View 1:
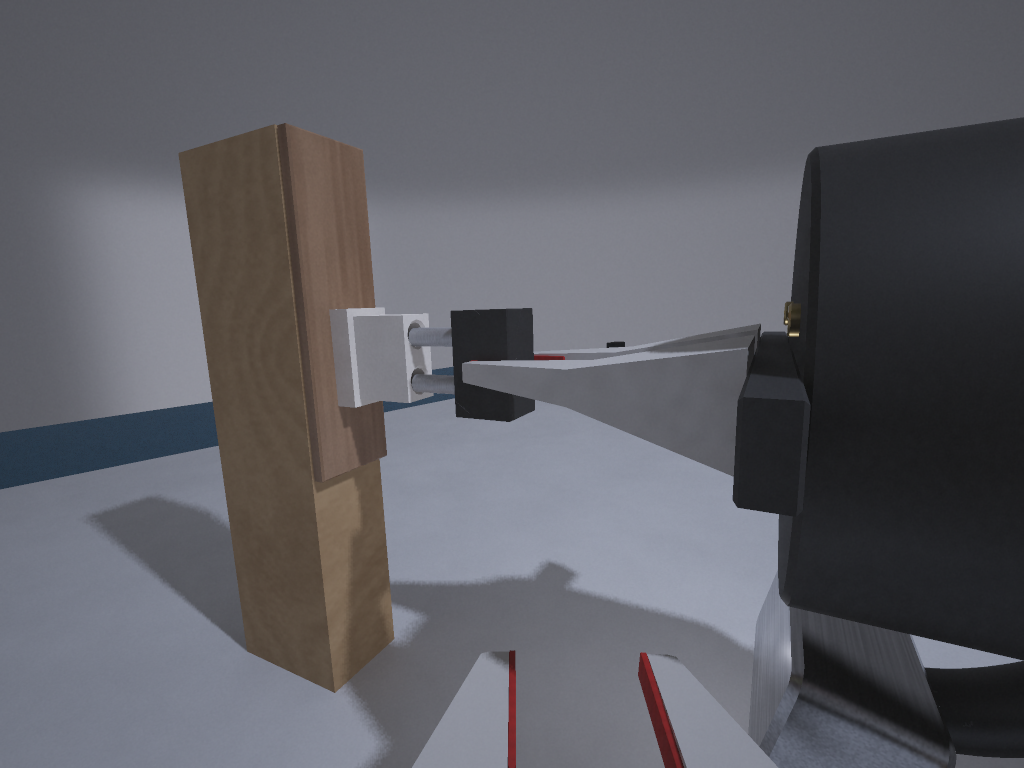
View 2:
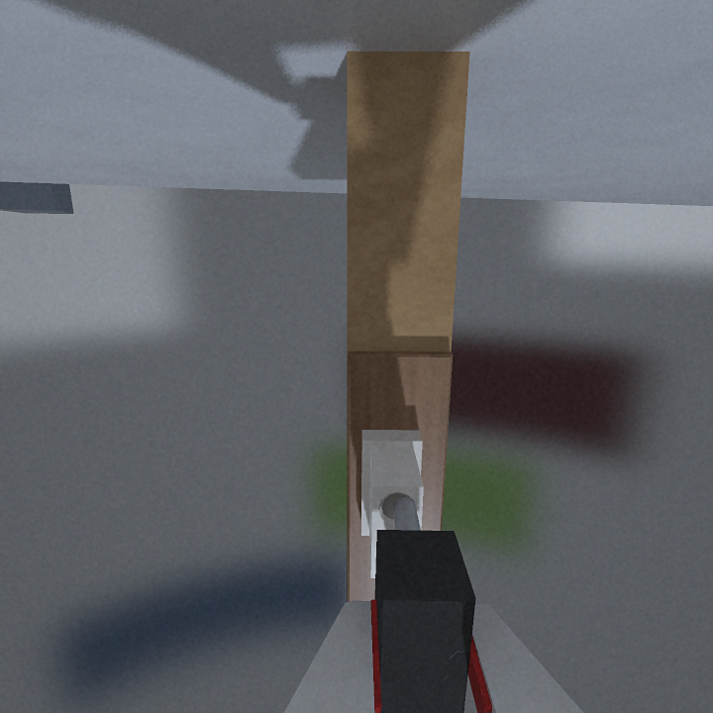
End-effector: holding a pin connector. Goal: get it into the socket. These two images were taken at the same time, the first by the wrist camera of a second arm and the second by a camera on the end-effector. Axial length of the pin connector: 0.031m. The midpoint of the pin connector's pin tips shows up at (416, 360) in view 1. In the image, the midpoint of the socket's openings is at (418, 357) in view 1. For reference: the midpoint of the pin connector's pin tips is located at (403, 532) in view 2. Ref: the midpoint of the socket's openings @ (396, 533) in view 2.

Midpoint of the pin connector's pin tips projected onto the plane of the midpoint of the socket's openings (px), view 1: (415, 360)

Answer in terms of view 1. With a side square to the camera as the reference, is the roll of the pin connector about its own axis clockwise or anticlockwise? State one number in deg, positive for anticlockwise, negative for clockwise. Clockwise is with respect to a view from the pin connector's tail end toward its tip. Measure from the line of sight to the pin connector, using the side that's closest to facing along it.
7

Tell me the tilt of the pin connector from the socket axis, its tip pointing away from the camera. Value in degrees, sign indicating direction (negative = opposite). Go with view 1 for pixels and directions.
0

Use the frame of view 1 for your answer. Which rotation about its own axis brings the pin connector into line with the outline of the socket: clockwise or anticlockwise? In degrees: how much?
Anticlockwise, 1 deg

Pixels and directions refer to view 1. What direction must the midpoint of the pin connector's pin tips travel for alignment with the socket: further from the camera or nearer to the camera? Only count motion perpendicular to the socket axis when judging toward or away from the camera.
Further

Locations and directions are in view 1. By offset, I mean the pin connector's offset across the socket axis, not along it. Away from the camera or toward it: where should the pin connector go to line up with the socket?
Away from it
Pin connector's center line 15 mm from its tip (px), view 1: (464, 361)
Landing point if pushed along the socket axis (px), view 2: (403, 531)
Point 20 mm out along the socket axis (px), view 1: (484, 359)
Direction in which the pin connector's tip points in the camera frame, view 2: [0.00, -0.26, 0.96]
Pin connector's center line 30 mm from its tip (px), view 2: (422, 664)
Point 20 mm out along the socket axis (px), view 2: (405, 610)
